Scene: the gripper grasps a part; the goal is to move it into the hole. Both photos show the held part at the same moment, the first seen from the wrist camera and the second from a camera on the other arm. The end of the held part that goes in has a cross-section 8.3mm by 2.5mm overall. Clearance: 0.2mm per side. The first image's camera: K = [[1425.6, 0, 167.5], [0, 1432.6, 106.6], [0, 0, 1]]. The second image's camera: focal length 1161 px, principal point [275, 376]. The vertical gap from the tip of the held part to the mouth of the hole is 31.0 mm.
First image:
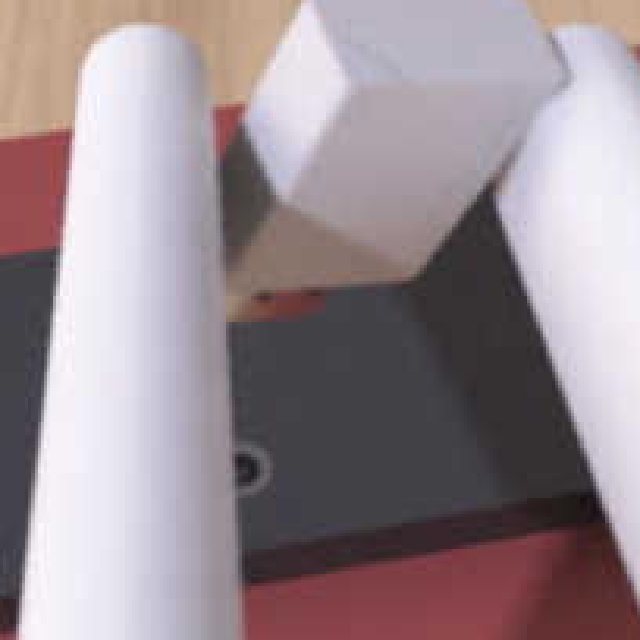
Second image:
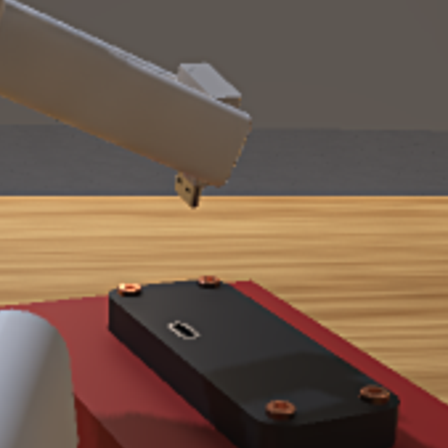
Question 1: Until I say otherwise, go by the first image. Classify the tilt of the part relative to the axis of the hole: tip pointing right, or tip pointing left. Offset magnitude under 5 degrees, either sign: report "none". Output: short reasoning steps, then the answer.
Tip at [265, 305]
20 mm back along its center line: [385, 119]
If it were straight, that would be at [284, 129]
The difference has a component of 102.1 px right
At about 17.3 px/mm, that's 102.1 / 17.3 = 5.9 mm
Its top leans asin(5.9 / 20) = 17° that way, so its tip points left
Final answer: left
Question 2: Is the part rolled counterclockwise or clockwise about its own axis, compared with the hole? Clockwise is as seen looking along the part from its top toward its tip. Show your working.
Across its tip, its midline runs from [259, 289] to [270, 320]
Matched to the hole, that would run from [261, 289] to [269, 320]
So it's rolled about 5° counterclockwise
Final answer: counterclockwise
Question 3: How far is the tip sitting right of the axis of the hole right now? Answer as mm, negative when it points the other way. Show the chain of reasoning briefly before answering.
Tip at [265, 305], hole at [211, 474]
Gap along the axis ≈ 31.0 mm
Pushed straight in, it lands at [245, 487]
Its miss has a component of 35.1 px right
Scale that way ≈ 11.64 px/mm
Offset = 35.1 / 11.64 = 3.0 mm
Final answer: 3.0
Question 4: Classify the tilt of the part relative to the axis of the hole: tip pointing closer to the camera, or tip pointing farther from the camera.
closer
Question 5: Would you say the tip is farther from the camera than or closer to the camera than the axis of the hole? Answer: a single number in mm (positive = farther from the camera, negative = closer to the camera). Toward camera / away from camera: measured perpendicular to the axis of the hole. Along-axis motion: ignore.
-0.8
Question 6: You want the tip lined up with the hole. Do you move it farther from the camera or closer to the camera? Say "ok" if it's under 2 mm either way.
ok
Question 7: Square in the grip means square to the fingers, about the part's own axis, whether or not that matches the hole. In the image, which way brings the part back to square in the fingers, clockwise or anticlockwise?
clockwise
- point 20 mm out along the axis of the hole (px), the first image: [217, 365]
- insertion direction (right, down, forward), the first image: [0.00, 0.61, 0.79]
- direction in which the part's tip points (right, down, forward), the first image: [-0.30, 0.64, 0.71]
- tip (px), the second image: [186, 198]
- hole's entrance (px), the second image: [183, 330]
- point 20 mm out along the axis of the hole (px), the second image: [186, 244]
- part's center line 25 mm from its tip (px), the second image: [208, 90]
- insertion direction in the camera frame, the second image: [-0.06, 0.92, 0.38]
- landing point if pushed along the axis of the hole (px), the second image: [181, 335]
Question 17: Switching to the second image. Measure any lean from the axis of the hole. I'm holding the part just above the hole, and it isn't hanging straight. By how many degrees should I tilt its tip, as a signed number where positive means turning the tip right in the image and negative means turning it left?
8°
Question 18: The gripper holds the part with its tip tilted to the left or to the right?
The tip is tilted to the left.
